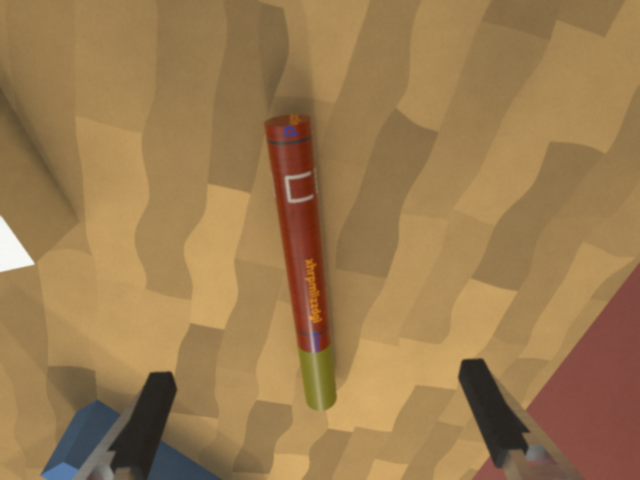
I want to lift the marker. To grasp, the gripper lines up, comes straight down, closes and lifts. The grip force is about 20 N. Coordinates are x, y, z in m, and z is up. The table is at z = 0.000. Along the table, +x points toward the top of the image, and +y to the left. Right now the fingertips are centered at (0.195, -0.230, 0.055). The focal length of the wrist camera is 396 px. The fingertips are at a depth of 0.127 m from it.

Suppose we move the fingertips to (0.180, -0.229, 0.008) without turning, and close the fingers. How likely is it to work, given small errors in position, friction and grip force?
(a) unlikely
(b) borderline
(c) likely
b

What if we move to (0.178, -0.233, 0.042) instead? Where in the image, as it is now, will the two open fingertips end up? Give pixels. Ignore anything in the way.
(201, 382) and (446, 372)

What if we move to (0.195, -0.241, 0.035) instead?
(221, 336) and (470, 326)

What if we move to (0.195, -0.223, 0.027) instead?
(176, 322) and (415, 312)

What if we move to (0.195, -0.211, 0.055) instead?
(115, 381) and (401, 369)

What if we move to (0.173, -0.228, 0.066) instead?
(172, 453) and (452, 440)

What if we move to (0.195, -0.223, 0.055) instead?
(152, 380) and (436, 369)
